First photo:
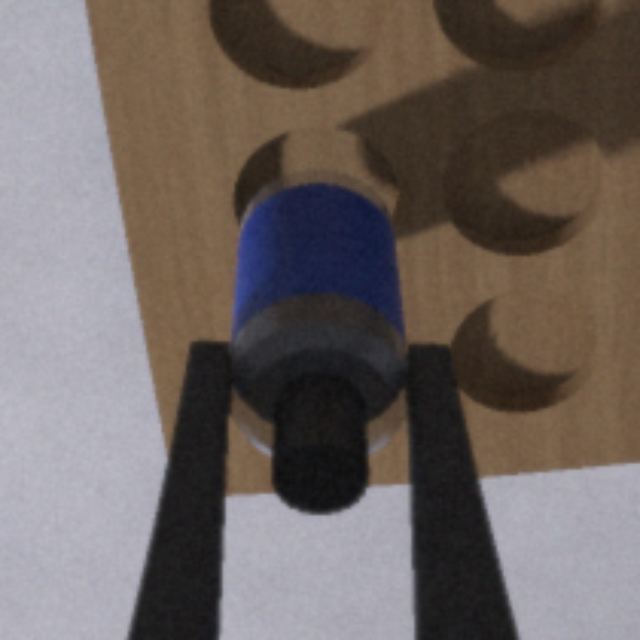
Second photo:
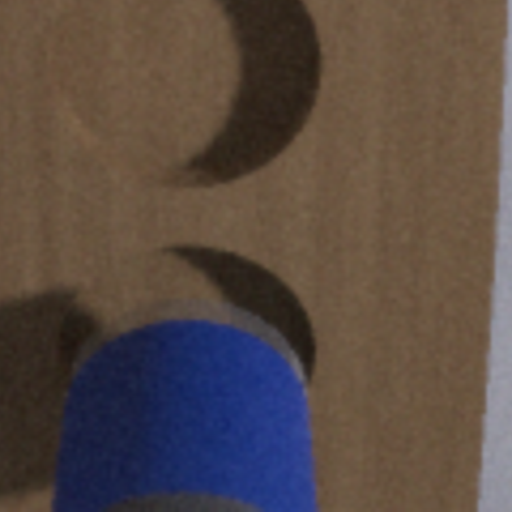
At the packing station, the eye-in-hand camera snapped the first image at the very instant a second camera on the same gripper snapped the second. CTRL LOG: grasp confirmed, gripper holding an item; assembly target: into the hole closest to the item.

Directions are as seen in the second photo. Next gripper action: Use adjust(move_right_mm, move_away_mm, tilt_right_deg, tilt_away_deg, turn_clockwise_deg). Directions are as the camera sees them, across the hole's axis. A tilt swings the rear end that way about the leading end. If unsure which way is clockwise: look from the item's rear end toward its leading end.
adjust(-0.1, 0.6, 0, 0, 0)
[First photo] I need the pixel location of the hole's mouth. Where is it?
[317, 202]
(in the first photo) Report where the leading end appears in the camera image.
[317, 229]
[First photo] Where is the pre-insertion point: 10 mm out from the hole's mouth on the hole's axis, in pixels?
[318, 239]
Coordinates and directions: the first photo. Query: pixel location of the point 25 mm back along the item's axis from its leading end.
[318, 336]
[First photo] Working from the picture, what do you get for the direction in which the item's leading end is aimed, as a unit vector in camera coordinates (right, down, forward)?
[0.01, -0.47, 0.88]
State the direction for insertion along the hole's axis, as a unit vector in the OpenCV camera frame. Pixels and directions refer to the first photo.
[0.01, -0.47, 0.88]
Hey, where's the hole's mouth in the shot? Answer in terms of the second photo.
[186, 355]
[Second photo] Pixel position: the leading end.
[187, 386]
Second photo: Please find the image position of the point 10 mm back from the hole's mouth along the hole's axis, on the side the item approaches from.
[185, 413]
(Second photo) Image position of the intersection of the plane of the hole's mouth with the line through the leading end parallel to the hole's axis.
[188, 350]
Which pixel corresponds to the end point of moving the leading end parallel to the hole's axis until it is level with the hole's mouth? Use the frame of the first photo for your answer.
[316, 205]
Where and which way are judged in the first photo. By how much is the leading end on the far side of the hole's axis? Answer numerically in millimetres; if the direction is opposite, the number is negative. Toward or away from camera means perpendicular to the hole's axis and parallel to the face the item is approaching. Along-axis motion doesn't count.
1
